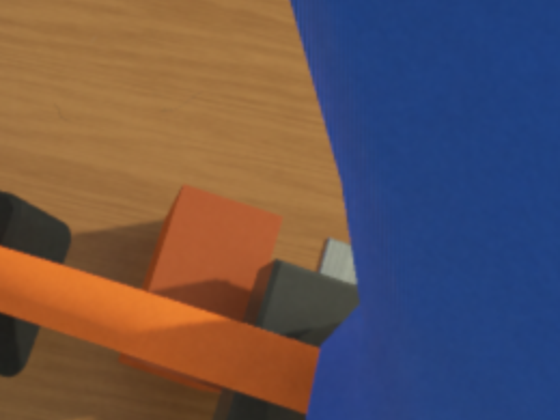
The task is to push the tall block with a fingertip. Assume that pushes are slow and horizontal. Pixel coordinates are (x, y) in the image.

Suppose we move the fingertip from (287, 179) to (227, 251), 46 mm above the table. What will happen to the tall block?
It slides along with almost no turn.
